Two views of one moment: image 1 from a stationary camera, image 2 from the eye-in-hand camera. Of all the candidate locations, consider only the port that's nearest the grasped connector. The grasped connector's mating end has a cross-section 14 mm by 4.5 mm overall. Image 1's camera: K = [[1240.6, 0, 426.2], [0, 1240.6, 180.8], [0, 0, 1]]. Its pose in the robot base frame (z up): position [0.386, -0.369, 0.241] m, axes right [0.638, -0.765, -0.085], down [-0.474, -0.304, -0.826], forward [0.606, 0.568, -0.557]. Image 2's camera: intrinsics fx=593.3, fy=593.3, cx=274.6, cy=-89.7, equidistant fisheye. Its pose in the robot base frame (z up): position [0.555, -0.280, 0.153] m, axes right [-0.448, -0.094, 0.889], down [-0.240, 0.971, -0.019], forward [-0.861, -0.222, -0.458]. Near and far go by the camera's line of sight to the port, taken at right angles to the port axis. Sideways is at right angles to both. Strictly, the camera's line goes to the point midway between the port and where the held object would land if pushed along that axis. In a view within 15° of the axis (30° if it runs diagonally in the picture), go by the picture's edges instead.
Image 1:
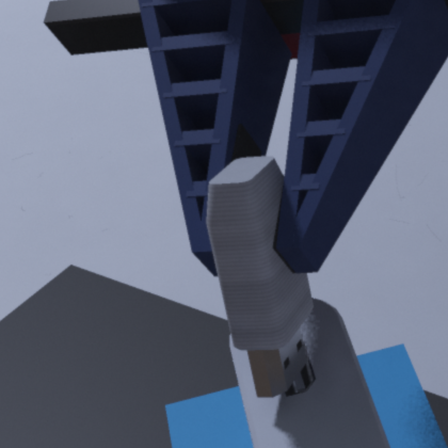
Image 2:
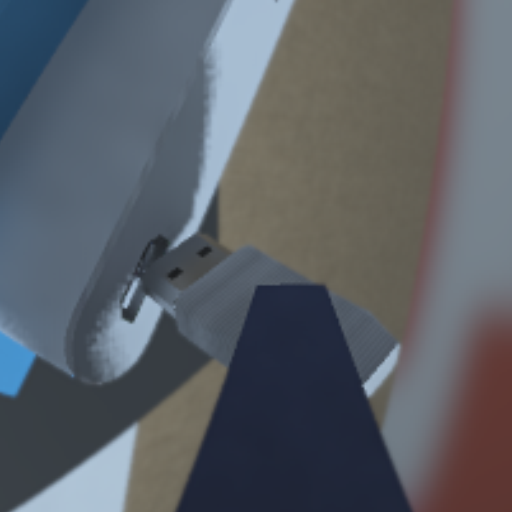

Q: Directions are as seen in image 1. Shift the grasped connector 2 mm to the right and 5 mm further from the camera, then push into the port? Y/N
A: No. Swing the grasped connector's rear end 16° nearer to the camera, pivoting on its tip. Roll it 29° anticlockwise, as seen from its rear end. Then make that move, and guide it straight in.
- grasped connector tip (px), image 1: (285, 377)
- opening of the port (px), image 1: (293, 363)
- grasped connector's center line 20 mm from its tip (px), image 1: (262, 266)
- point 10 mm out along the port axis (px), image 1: (285, 318)
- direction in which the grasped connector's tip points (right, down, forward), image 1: [0.15, 0.94, 0.32]
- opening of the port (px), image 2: (142, 277)
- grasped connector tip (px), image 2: (172, 257)
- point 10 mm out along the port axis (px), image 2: (197, 298)
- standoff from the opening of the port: 2 mm
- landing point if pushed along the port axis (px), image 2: (162, 254)
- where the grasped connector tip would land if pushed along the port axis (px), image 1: (286, 386)
